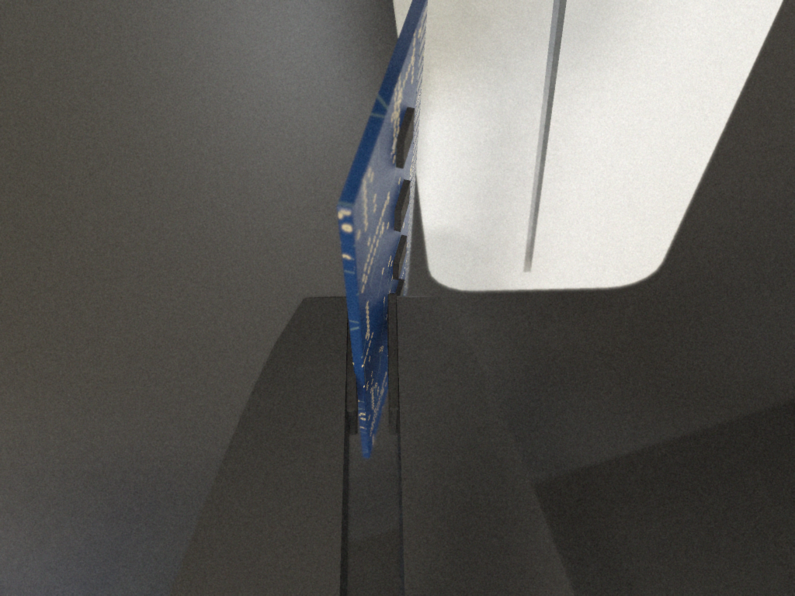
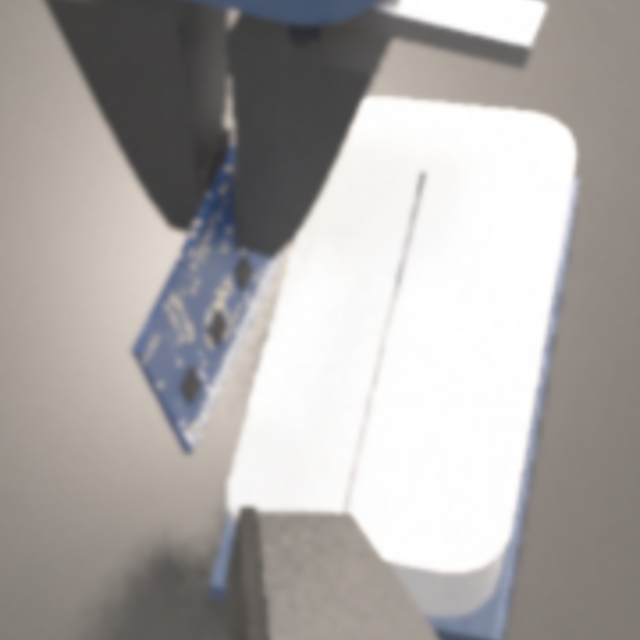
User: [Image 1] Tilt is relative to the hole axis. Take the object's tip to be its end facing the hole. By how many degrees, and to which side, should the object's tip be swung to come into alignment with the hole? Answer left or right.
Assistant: 11 degrees, left
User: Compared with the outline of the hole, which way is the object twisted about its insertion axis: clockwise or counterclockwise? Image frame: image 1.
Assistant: It's twisted clockwise.
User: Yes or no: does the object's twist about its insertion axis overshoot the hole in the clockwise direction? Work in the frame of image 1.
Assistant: Yes
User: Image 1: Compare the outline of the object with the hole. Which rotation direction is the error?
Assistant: Clockwise
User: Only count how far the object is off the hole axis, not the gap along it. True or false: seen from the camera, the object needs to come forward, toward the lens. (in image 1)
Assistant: True
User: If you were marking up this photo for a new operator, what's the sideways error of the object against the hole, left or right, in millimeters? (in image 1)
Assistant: Left, 25 mm
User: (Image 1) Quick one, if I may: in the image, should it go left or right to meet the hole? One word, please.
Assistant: right
